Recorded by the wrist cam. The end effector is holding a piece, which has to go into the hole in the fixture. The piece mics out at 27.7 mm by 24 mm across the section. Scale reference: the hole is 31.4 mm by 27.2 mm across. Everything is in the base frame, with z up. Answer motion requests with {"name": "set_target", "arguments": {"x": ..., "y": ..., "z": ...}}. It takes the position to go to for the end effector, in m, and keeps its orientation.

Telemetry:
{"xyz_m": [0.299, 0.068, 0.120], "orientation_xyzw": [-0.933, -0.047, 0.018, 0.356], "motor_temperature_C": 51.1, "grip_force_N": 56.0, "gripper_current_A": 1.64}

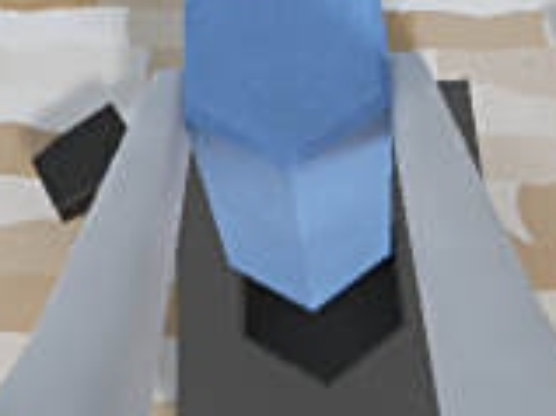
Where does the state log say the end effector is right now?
[0.299, 0.068, 0.120]
